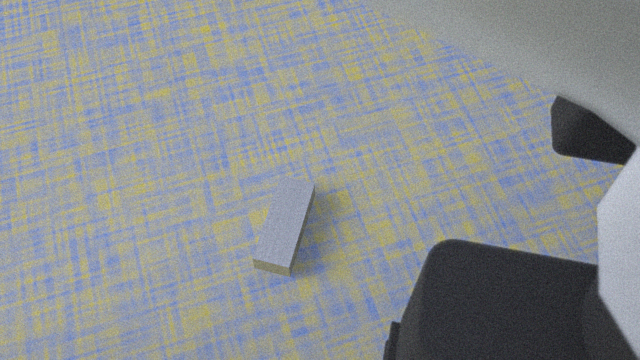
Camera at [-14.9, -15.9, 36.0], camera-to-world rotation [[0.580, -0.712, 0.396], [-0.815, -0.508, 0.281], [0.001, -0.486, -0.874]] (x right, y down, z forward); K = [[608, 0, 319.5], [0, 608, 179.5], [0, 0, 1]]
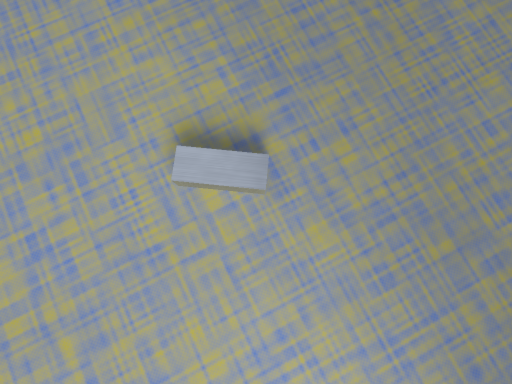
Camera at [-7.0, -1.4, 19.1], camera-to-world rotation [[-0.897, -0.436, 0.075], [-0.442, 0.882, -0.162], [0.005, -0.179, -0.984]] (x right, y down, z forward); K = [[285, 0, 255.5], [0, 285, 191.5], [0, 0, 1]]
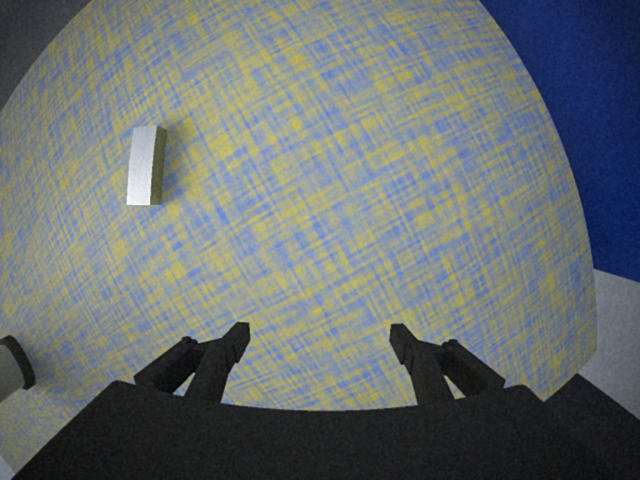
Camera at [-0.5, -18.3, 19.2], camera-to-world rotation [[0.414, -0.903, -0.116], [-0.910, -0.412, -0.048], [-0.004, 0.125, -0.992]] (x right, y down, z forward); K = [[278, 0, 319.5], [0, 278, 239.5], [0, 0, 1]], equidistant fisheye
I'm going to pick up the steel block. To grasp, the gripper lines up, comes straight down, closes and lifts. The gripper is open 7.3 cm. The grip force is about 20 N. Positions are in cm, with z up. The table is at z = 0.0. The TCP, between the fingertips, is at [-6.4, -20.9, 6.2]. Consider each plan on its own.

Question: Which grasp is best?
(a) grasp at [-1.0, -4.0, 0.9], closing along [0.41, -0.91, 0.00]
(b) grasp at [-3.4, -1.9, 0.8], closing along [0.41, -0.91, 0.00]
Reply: (a)
